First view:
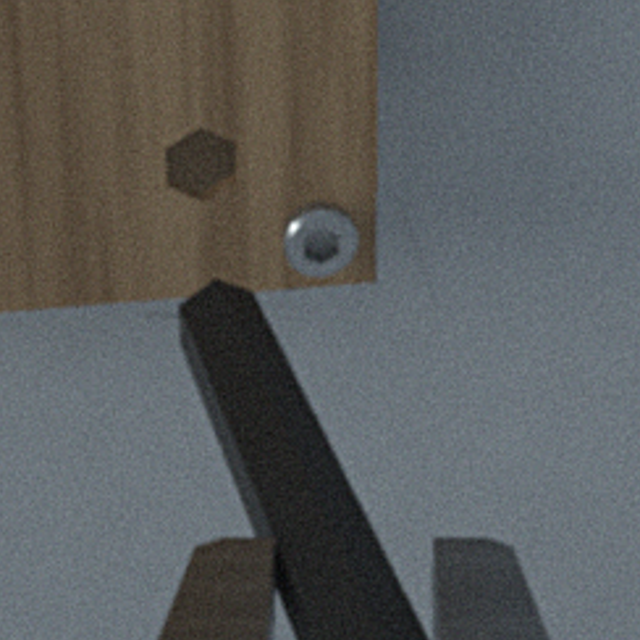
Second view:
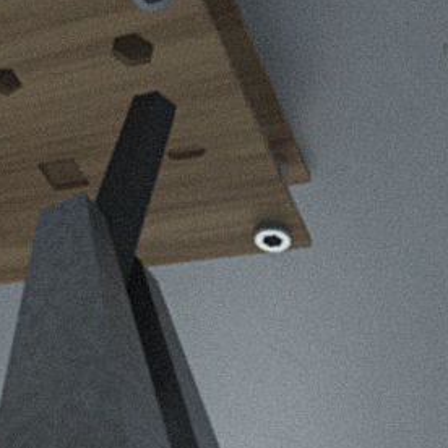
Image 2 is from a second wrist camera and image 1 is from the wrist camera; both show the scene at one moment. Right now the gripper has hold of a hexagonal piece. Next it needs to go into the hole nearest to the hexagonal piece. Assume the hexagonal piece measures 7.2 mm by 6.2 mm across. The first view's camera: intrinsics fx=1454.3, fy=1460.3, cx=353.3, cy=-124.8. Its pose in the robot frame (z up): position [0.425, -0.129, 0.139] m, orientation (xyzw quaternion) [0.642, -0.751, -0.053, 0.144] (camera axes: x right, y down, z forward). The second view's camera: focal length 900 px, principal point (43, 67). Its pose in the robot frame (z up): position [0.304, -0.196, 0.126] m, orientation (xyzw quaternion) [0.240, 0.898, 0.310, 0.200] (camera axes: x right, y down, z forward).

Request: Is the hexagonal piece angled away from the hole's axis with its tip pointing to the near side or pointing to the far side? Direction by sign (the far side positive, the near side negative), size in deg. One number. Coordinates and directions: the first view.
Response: -1
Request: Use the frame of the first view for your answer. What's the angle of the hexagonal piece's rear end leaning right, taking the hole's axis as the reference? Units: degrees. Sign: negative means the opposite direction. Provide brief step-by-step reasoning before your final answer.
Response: Tip at (216, 316)
30 mm back along its center line: (330, 572)
If it were straight, that would be at (244, 583)
The difference has a component of 87.2 px right
At about 16.07 px/mm, that's 87.2 / 16.07 = 5.4 mm
Its rear end leans asin(5.4 / 30) = 10° that way, so its tip points left
Answer: 10
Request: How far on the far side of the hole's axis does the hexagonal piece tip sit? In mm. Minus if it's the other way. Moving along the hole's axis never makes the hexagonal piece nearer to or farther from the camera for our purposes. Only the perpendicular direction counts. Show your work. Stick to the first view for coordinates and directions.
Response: The first view: tip at (216, 316), hole at (201, 165)
The second view: tip at (153, 110), hole at (132, 50)
Let g be the gap along the axis, d the offset away from the first view's camera, and s the offset to the right in the first view
s ≈ -0.2 mm
In the first view it looks 12.2 mm out along the axis: 0.45 g + 0.89 d = 12.2
In the second view it looks 7.7 mm out along the axis: 0.65 g - 0.45 d - 0.61 s = 7.7
Solving: g = 15.7 mm, d = 5.8 mm
Answer: 5.8
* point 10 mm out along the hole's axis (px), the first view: (207, 219)
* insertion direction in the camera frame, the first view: [-0.15, -0.26, 0.95]
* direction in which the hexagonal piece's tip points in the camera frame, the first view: [-0.33, -0.26, 0.91]
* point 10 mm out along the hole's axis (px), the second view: (123, 92)
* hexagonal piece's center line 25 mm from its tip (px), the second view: (115, 223)
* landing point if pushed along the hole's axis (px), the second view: (165, 41)
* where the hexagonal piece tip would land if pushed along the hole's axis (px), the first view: (206, 222)
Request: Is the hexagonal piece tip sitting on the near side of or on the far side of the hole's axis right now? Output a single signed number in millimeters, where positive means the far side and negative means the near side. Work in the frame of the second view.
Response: -3.1
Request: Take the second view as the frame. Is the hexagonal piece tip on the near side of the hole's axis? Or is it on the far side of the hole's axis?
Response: near side
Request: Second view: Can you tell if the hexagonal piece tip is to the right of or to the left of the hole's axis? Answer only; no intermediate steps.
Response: right
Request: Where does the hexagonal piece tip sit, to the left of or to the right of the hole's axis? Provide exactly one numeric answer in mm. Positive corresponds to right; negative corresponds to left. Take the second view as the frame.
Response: 4.8
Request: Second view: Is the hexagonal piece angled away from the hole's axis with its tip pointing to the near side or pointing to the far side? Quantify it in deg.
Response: far side, 9°
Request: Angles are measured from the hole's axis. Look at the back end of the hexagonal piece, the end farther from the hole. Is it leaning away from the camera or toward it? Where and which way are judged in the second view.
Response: Toward it
